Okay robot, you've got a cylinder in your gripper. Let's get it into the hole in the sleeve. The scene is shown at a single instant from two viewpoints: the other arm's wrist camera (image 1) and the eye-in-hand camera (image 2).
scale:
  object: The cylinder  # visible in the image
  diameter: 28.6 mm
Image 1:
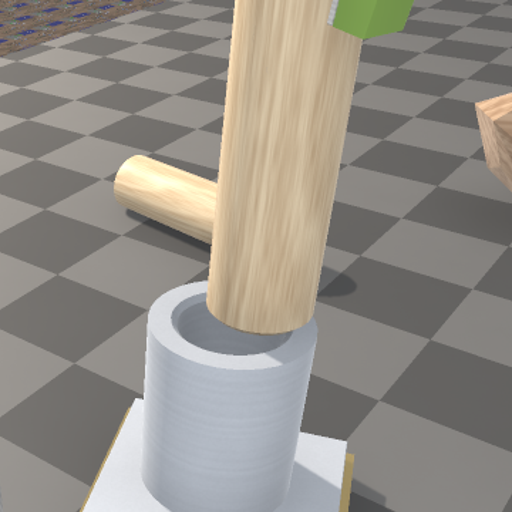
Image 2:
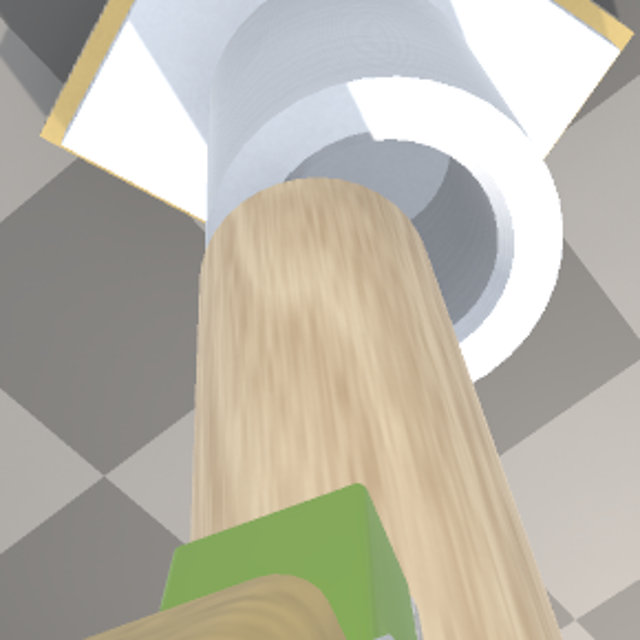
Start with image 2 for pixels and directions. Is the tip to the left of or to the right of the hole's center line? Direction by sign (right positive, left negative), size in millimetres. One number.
-9.5
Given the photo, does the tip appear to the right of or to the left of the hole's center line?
Left
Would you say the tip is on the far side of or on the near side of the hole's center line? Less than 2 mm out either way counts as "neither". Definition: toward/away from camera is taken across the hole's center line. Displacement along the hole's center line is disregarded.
neither
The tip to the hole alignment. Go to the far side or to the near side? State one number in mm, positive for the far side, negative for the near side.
-1.2
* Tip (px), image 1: (258, 311)
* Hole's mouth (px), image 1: (231, 321)
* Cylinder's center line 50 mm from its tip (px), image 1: (282, 136)
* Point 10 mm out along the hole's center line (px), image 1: (235, 289)
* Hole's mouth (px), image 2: (387, 255)
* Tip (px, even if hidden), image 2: (315, 280)
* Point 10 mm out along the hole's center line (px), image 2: (397, 290)
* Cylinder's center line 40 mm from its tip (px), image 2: (343, 458)
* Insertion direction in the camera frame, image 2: [-0.14, -0.52, 0.84]
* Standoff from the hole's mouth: 0.2 mm
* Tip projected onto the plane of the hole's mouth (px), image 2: (315, 279)
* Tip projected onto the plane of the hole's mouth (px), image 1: (258, 311)
